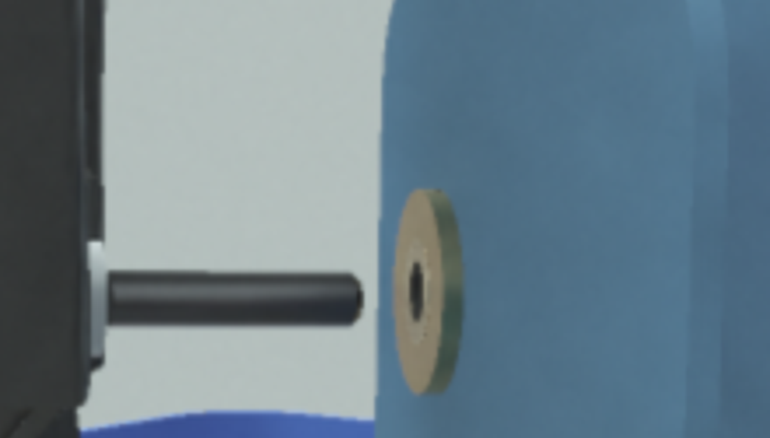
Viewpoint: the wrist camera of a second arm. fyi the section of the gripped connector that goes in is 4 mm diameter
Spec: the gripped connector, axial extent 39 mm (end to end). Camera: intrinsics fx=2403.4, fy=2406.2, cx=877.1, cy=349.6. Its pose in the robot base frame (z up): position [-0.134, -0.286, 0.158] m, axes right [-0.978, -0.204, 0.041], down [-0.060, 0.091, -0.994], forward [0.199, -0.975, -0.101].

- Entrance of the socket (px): (417, 292)
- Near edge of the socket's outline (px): (424, 292)
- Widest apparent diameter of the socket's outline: 62 px
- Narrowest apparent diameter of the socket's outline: 15 px
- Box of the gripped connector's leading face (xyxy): [355, 280, 363, 318]
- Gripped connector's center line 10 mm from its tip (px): (218, 298)
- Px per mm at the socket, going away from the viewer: 3.2
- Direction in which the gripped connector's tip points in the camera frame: [0.91, 0.00, 0.41]
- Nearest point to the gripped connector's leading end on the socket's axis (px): (356, 291)
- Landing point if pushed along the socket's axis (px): (420, 299)

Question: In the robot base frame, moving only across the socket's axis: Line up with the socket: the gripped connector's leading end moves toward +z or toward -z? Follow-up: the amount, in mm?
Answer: 0.5 mm +z

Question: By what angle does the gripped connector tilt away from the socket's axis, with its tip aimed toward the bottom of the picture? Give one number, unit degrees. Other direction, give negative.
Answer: 0

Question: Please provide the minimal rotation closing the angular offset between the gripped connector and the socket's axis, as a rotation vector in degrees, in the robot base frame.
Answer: [0, 0, 0]

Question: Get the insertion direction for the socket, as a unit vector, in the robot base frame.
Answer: [-0.81, -0.59, 0.00]

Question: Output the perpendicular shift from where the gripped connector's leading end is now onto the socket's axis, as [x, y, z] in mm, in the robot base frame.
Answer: [0.6, -0.9, 0.5]
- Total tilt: 0 deg
